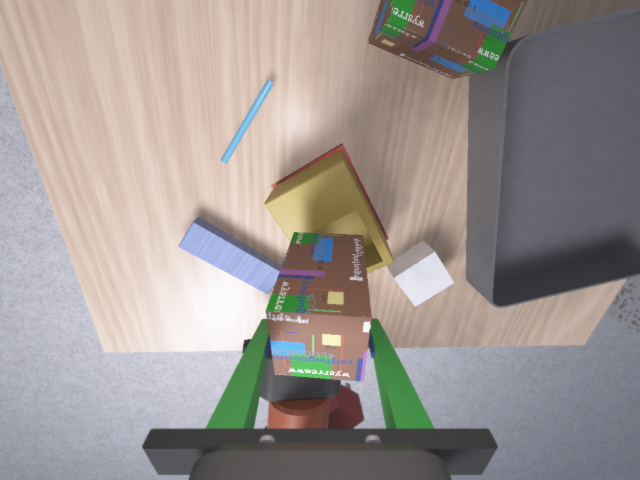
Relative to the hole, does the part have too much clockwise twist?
Yes.
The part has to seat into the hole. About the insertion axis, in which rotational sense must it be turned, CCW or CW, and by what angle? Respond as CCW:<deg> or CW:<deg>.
CCW:29
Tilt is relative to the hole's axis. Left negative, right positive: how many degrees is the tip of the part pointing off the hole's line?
3°
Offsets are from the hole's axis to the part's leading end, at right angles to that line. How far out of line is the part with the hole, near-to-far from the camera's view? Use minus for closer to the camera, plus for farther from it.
-2 mm
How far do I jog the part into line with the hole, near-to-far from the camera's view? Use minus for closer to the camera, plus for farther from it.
+2 mm
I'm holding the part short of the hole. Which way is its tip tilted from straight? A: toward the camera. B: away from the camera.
A
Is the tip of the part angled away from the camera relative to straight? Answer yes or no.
no
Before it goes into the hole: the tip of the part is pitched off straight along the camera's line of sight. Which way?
Toward the lens
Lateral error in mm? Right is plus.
-11 mm
